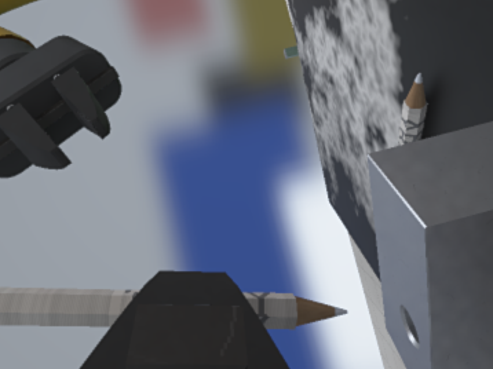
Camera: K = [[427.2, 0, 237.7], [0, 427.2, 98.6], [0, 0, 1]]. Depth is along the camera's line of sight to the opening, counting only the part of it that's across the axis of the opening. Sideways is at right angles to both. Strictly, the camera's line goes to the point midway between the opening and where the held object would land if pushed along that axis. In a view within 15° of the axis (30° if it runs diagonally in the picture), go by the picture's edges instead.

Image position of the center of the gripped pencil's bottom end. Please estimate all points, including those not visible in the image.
(347, 311)
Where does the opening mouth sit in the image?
(409, 326)
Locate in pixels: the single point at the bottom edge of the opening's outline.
(416, 345)
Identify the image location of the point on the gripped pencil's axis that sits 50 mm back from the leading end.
(129, 308)
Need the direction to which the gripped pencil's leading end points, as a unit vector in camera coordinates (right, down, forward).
[0.99, 0.06, 0.08]
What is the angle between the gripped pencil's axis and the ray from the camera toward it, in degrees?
71.4°
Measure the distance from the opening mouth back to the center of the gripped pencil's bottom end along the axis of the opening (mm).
15 mm
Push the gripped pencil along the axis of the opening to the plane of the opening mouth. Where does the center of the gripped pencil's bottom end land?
(407, 295)
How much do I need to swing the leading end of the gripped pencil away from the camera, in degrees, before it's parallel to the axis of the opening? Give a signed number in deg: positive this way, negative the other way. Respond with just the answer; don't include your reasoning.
-11.7
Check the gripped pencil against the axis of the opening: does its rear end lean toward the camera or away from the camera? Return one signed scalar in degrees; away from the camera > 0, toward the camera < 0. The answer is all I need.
-11.7
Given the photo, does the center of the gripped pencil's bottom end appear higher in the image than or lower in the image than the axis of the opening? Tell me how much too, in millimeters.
Higher, 6 mm
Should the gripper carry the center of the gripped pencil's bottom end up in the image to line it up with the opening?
No
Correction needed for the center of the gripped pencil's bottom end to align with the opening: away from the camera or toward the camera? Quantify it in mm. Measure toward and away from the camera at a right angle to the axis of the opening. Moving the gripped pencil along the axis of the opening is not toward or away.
Away, 9 mm
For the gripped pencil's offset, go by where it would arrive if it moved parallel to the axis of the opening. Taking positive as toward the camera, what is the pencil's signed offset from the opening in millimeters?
+9 mm
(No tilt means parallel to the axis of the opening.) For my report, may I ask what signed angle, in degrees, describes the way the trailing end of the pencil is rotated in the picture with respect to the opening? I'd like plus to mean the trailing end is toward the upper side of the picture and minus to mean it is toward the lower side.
+13.5°
